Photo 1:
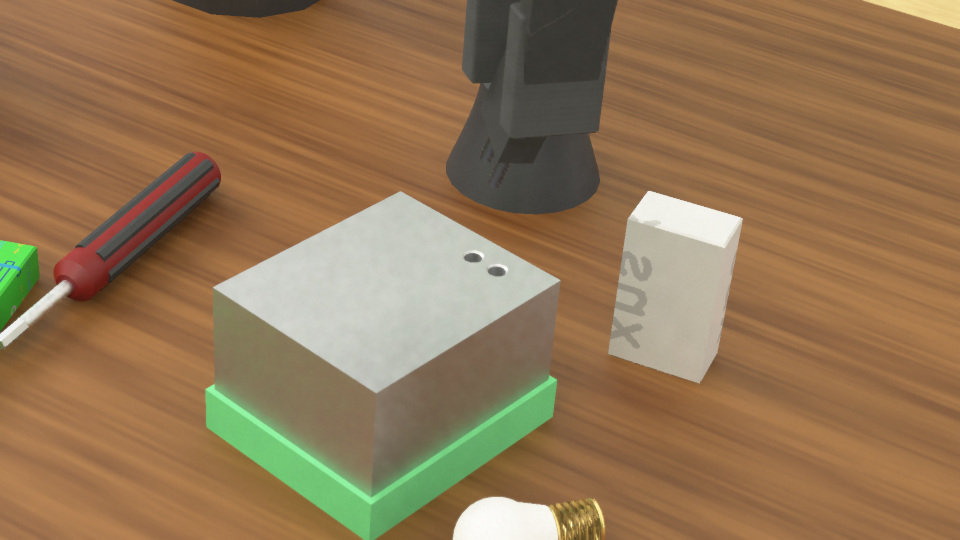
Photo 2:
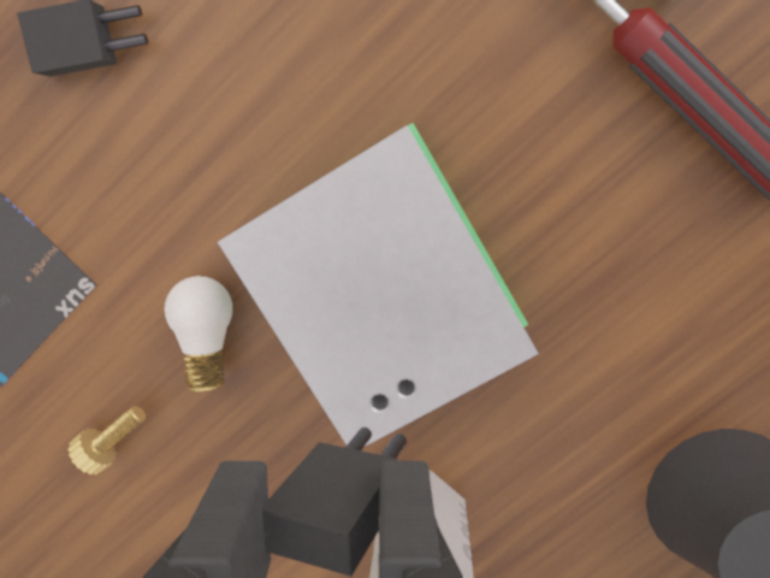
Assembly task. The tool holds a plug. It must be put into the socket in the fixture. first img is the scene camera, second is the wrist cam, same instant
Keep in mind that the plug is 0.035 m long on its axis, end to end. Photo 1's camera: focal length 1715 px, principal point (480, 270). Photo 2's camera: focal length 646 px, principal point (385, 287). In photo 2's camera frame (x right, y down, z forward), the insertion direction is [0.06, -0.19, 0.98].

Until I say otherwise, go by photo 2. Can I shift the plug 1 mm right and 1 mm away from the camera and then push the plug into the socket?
Not yet. Tilt the plug's rear end 17° right and 11° towards the camera, pivoting on its leading end. Roll it 31° counterclockwise, as seen from its rear end. Then make that move, and guide it straight in.
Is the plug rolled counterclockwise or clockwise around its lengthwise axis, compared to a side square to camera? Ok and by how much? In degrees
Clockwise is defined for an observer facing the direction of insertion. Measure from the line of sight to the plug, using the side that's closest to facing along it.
counterclockwise, 32°
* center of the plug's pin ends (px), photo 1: (489, 170)
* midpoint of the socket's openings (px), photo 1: (485, 263)
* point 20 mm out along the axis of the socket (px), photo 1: (491, 195)
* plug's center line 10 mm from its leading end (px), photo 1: (502, 142)
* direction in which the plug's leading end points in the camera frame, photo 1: [-0.30, 0.60, 0.74]
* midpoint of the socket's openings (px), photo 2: (393, 395)
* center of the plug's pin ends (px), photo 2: (382, 436)
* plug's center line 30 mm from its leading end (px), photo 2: (317, 525)
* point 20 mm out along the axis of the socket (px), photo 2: (388, 427)
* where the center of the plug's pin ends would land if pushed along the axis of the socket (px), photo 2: (390, 391)
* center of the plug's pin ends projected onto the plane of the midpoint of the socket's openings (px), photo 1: (481, 265)
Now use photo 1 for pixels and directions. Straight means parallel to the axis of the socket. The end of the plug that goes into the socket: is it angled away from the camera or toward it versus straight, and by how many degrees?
Away from the camera, 15°
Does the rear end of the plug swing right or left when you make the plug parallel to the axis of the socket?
left
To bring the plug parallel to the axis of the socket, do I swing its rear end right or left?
left
